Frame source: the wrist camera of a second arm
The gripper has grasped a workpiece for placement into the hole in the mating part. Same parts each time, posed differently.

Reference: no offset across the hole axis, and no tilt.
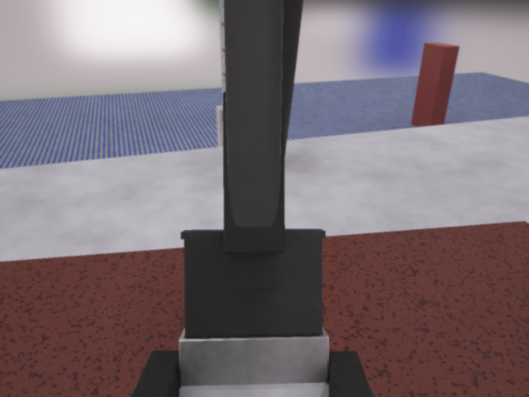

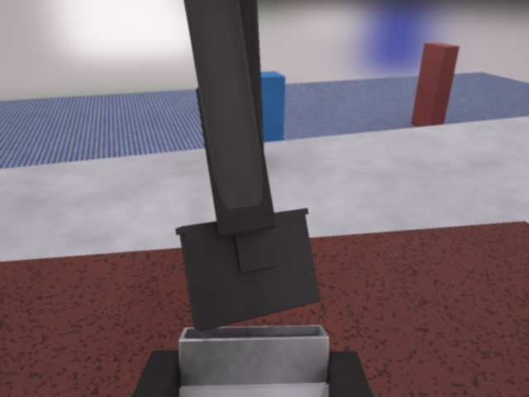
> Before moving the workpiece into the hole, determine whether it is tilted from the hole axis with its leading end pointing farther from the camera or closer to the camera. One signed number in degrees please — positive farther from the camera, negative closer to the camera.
-5
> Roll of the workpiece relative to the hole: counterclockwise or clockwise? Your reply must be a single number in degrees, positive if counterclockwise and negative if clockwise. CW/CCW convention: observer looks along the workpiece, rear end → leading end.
22
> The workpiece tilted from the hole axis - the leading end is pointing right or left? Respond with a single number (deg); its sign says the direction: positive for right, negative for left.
9
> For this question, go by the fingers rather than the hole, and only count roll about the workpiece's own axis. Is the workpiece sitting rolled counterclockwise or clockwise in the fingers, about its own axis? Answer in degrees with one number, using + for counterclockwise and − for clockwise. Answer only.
20
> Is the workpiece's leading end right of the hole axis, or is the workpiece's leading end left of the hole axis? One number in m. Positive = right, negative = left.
0.002
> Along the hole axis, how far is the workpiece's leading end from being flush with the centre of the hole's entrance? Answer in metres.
0.004 m

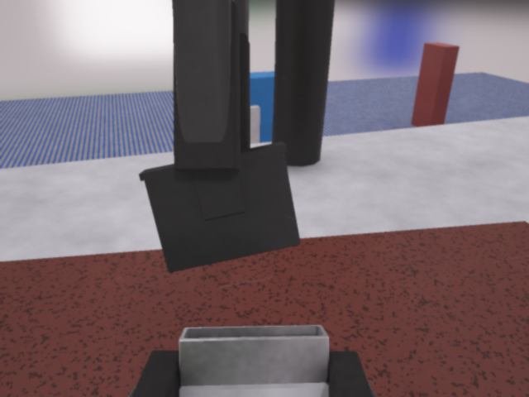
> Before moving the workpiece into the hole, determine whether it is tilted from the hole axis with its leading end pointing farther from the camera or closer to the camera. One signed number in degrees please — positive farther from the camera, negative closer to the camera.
12
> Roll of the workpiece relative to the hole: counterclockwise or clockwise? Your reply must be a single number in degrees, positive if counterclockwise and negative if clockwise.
1
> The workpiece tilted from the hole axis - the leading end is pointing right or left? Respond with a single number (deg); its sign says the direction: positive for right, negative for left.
11
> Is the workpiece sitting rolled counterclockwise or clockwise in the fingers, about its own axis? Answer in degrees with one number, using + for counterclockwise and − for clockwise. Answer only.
8
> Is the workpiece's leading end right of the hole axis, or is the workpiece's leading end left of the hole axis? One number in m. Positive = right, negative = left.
-0.005
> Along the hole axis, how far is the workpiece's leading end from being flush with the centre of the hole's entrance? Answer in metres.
0.022 m

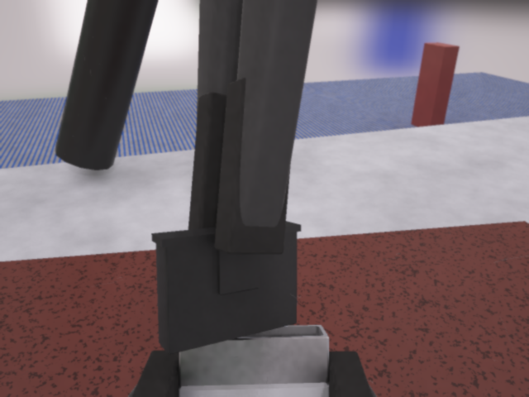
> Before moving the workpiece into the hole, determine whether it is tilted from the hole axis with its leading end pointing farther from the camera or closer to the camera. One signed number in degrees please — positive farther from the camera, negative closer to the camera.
6
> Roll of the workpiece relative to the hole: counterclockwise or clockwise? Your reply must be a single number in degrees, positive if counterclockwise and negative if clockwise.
28
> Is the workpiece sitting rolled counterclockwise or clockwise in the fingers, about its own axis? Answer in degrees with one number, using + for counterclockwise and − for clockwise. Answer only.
0
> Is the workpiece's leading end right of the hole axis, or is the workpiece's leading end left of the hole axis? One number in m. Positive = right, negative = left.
-0.006
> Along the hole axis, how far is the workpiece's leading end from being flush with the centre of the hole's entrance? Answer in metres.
0.001 m

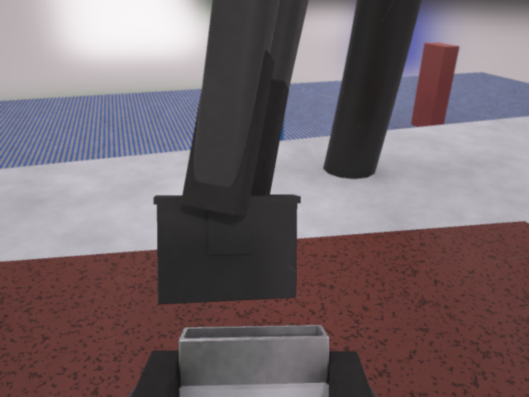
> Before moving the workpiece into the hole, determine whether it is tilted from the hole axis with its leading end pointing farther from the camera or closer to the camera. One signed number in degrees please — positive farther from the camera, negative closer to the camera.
4
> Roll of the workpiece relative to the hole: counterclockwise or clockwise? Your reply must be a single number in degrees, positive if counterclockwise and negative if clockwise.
8
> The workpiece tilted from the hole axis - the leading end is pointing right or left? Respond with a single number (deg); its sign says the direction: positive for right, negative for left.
0
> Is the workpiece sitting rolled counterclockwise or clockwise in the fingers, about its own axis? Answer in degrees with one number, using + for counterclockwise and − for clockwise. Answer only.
23
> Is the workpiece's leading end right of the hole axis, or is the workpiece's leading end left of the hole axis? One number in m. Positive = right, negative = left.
-0.007
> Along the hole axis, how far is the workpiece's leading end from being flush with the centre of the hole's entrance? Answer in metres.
0.010 m

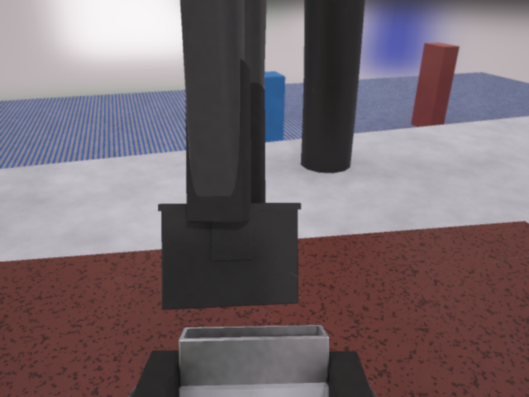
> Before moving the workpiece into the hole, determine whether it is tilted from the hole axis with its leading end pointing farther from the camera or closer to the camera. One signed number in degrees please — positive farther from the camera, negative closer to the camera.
0
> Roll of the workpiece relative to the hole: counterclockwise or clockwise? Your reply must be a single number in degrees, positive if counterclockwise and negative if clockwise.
7
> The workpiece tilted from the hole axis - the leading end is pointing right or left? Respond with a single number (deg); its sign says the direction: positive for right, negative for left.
0
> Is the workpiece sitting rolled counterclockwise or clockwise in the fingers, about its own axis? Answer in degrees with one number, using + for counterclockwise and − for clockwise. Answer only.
19
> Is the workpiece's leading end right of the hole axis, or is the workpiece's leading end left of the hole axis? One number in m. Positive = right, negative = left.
-0.007
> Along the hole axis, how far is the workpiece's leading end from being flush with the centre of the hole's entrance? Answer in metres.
0.008 m

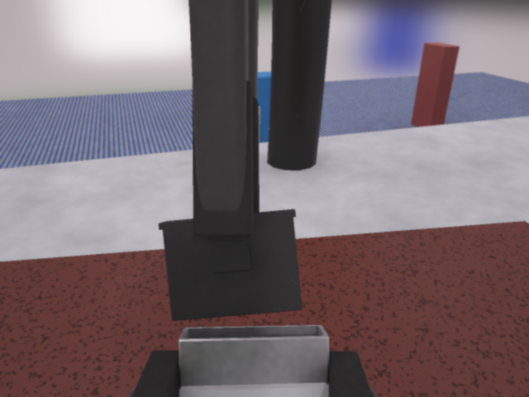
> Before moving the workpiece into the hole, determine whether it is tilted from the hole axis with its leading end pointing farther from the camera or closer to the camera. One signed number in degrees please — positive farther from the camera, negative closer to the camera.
1
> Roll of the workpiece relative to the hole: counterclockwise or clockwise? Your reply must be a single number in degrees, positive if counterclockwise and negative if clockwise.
-5
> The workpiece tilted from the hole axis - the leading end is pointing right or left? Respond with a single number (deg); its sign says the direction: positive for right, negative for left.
5
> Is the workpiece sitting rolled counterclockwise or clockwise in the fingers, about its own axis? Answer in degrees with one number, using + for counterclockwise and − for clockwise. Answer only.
2
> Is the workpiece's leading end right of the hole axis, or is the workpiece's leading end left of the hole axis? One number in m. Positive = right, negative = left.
-0.005
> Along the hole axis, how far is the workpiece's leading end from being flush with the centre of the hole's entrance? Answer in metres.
0.004 m

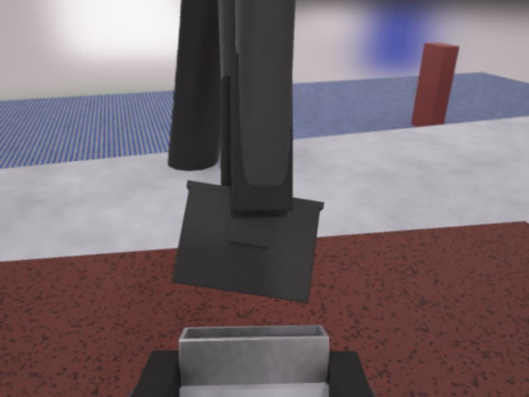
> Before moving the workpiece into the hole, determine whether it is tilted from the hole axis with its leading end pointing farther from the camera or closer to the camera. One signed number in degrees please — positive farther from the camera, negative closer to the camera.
-11
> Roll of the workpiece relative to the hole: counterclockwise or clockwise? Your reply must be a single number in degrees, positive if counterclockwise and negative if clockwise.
1
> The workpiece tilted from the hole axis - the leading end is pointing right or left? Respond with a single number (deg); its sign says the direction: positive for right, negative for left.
-9
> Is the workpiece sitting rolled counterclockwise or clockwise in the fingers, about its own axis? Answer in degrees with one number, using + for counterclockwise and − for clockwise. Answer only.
-11
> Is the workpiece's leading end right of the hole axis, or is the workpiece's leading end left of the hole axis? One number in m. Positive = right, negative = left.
-0.004
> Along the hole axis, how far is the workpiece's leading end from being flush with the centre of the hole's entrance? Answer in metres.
0.012 m
